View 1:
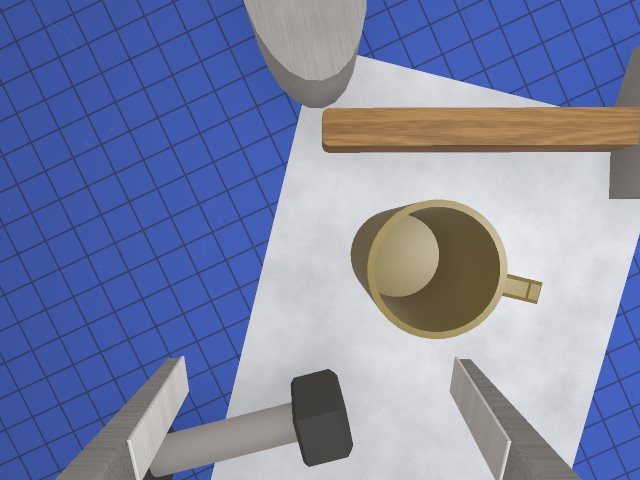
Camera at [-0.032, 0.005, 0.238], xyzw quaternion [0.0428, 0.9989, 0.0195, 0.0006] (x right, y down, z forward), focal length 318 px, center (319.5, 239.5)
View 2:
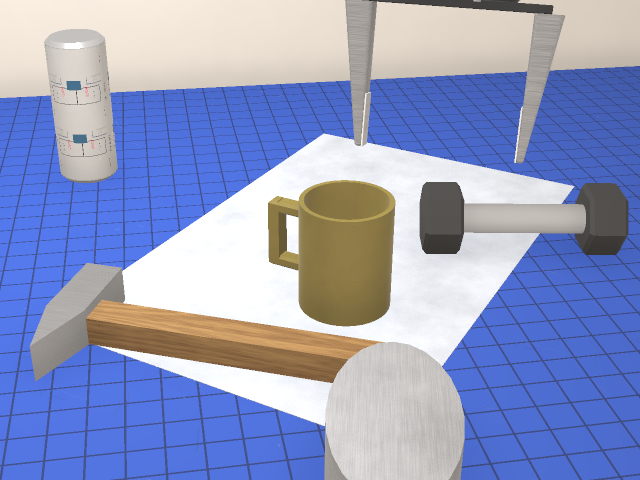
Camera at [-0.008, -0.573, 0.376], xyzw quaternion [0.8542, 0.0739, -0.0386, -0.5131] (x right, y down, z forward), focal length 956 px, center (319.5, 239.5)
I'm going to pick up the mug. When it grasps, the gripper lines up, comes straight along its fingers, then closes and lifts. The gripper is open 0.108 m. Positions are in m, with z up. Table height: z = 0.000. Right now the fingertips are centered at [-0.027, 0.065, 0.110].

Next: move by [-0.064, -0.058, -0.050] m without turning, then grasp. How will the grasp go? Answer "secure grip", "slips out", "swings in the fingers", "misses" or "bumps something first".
secure grip
